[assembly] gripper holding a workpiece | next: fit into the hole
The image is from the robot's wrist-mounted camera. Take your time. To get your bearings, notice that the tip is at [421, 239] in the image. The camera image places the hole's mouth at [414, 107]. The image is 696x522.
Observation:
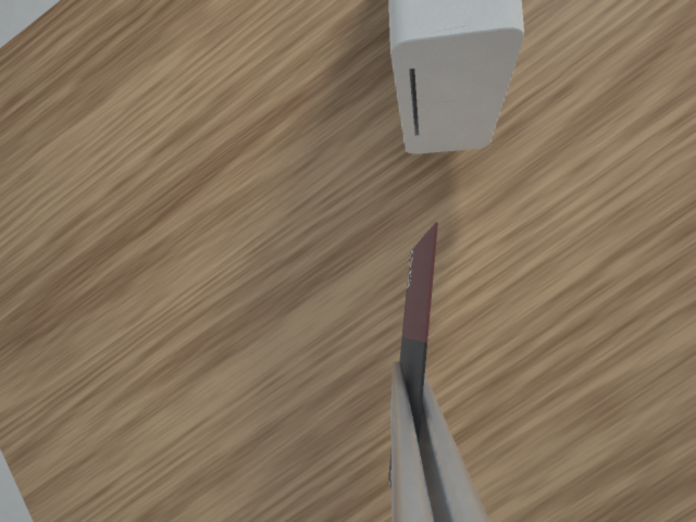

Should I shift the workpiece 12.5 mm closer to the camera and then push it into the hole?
Not yet. That move goes the wrong way. Tilt the workpiece's back end 7.6° right, pivoting on its tip. Roll it 10.1° counterclockwise, as seen from its back end. Move the workpiece 12.5 mm farther from the camera. Then push it straight in.
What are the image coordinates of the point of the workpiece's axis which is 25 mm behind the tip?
[414, 313]
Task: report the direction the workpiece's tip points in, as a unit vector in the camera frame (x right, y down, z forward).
[0.11, -0.98, 0.13]
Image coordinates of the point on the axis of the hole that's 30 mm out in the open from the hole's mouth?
[418, 183]
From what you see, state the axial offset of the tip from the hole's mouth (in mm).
53.6
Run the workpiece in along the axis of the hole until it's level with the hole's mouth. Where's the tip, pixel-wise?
[415, 90]
